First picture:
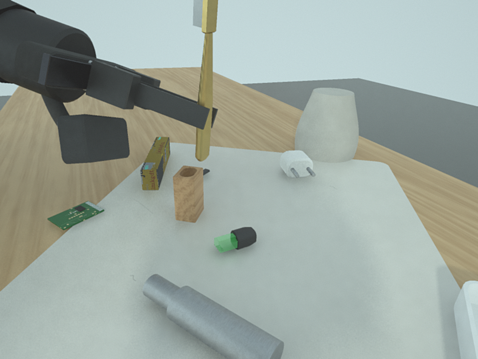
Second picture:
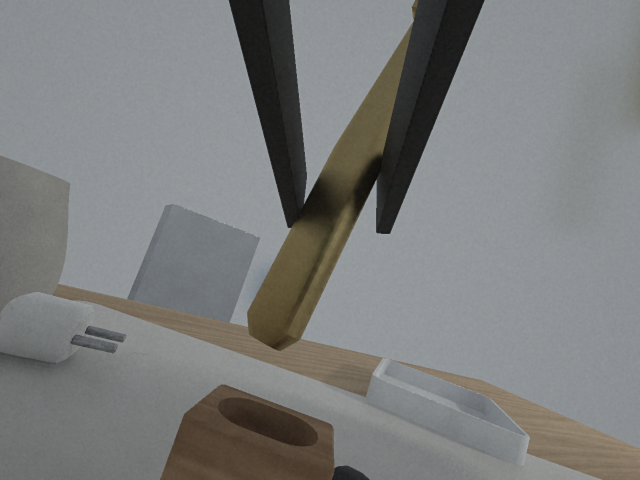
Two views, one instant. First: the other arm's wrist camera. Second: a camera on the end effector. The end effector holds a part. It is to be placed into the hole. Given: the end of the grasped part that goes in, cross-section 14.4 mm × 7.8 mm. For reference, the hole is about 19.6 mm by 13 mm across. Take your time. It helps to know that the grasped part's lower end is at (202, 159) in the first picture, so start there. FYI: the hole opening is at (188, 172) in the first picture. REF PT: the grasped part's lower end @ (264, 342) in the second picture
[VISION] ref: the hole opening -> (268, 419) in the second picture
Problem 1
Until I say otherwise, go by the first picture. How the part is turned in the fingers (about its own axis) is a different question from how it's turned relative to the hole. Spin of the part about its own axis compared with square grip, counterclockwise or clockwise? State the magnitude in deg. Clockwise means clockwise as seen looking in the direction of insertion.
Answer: Clockwise, 20°

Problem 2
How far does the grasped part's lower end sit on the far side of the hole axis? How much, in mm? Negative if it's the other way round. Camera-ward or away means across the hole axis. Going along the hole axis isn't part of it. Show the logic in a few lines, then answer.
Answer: The first picture: bottom at (202, 159), hole at (188, 172)
The second picture: bottom at (264, 342), hole at (268, 419)
Let g be the gap along the axis, d the offset away from the first picture's camera, and s the offset to the right in the first picture
s ≈ 12.2 mm
In the first picture it looks 10.8 mm out along the axis: 0.91 g + 0.42 d - 0.01 s = 10.8
In the second picture it looks -6.2 mm across the axis (right is positive): -0.96 d - 0.28 s = -6.2
Solving: g = 10.7 mm, d = 2.9 mm
Final answer: 2.9

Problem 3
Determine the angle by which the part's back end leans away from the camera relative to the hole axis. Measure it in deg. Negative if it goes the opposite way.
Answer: -9

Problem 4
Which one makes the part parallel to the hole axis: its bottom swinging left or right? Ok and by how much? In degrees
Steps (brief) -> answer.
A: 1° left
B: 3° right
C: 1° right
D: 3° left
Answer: Bottom at (202, 159)
50 mm back along its center line: (204, 105)
If it were straight, that would be at (200, 102)
The difference has a component of 3.7 px right
At about 1.26 px/mm, that's 3.7 / 1.26 = 2.9 mm
Its back end leans asin(2.9 / 50) = 3° that way, so its bottom points left
Final answer: B

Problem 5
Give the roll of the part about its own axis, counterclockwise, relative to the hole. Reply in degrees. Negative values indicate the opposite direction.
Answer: -23

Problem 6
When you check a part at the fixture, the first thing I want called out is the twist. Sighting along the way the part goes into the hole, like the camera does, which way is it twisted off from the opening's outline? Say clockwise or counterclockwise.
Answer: clockwise

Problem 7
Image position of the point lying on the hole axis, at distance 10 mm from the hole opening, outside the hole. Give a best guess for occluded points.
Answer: (187, 161)

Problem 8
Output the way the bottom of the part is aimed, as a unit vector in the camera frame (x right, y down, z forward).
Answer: [-0.11, 0.81, 0.57]

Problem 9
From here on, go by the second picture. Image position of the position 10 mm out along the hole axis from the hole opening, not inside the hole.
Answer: (285, 366)

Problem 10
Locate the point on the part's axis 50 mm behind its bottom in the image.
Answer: (355, 160)

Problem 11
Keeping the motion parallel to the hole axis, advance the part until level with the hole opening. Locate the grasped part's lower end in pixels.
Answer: (248, 390)

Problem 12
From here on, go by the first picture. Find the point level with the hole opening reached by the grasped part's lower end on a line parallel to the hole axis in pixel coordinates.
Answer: (202, 170)
